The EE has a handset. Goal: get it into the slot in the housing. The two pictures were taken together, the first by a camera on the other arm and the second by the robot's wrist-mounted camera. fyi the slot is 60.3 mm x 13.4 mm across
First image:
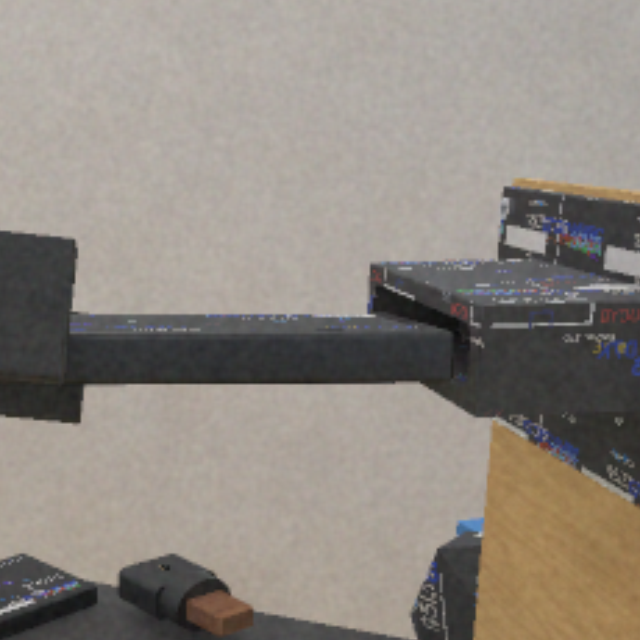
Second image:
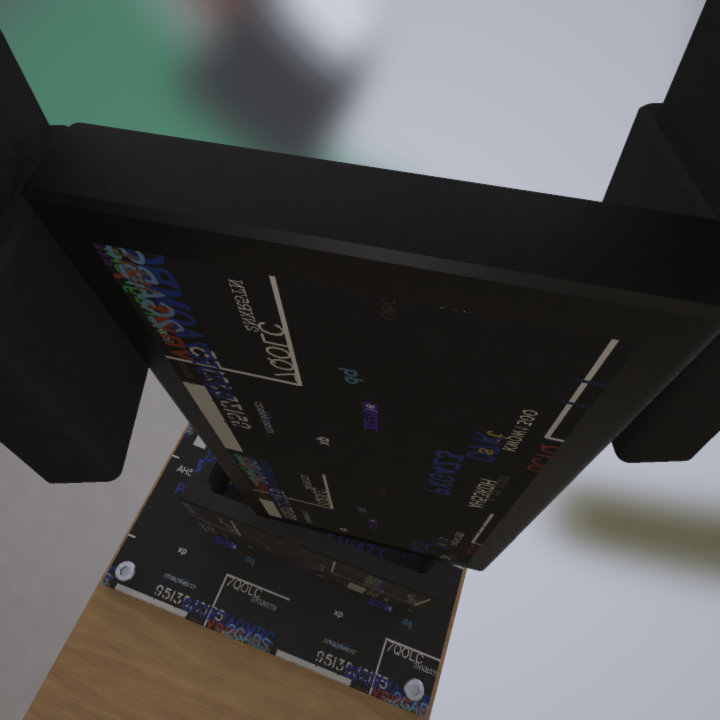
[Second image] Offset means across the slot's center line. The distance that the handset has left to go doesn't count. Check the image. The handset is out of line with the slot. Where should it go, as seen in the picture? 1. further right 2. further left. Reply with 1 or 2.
2
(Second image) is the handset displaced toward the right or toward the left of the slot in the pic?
toward the right
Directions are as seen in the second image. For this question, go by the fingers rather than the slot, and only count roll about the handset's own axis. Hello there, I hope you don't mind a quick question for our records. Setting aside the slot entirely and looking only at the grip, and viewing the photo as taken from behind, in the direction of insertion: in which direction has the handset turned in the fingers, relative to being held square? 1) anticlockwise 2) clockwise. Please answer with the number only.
2
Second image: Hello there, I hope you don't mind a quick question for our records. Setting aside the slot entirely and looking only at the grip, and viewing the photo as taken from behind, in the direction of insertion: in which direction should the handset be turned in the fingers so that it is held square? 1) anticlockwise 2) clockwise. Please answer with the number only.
1
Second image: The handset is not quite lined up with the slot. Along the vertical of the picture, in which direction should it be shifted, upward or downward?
Upward
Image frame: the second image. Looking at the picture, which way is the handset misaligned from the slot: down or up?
Down
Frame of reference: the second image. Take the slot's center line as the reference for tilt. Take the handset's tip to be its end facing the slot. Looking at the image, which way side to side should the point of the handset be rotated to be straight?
Left
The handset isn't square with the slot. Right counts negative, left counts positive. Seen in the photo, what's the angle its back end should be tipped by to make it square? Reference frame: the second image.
-6°
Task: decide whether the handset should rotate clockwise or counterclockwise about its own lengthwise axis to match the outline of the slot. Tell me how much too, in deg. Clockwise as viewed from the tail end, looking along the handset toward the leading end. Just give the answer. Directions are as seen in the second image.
6 degrees clockwise
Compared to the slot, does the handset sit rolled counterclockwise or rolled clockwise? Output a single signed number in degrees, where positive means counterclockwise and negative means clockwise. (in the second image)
+6
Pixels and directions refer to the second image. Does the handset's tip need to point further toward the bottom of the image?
No
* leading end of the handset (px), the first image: (418, 344)
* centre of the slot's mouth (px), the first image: (415, 331)
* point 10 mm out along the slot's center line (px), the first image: (372, 332)
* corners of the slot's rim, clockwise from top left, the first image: (374, 282), (471, 324), (466, 390), (371, 336)
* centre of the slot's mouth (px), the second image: (324, 506)
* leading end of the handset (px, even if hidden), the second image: (370, 523)
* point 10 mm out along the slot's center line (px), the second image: (326, 496)
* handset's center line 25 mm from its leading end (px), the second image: (369, 492)
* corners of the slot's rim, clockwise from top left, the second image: (227, 440), (445, 524), (430, 577), (202, 487)
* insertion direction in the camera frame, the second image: [-0.09, 0.46, 0.88]
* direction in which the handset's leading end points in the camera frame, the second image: [0.02, 0.50, 0.86]
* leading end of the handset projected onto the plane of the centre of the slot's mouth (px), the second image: (369, 526)
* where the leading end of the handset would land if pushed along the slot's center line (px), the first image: (435, 344)
